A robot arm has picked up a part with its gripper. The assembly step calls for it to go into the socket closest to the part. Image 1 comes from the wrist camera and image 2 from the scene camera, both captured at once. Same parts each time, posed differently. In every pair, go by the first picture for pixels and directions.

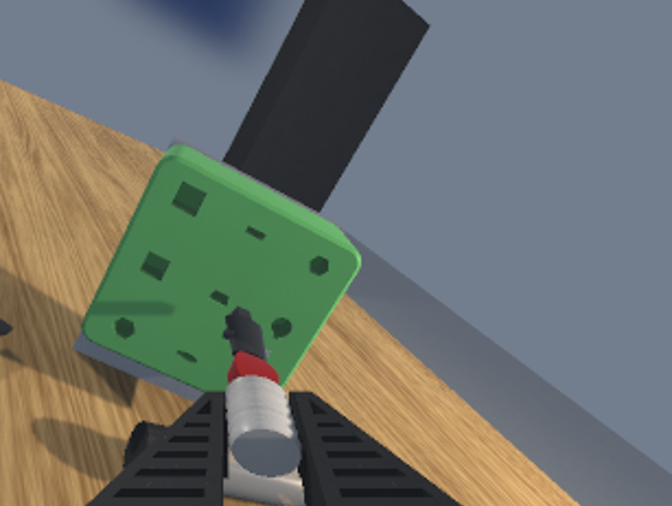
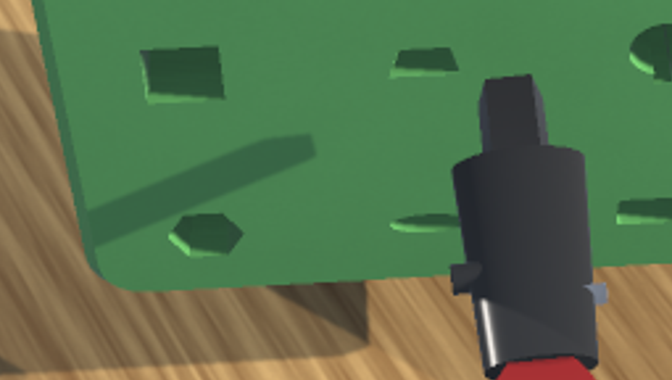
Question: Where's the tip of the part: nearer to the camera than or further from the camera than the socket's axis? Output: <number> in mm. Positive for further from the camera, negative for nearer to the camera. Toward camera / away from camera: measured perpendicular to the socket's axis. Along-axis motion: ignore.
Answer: +5
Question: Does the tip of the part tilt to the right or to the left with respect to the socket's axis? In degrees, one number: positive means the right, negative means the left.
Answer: -1
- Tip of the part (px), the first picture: (241, 312)
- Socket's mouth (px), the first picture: (219, 297)

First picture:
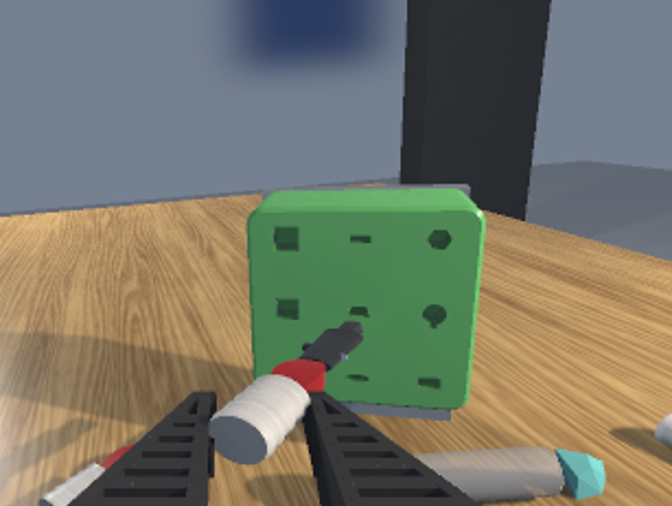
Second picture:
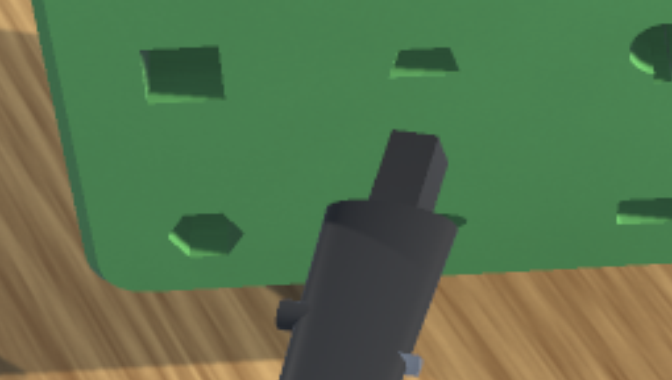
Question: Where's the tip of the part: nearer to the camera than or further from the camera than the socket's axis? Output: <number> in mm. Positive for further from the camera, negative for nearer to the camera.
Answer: +1
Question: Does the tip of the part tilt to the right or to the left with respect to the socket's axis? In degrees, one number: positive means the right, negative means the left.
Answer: +16
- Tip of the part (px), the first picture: (353, 325)
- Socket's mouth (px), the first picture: (358, 311)
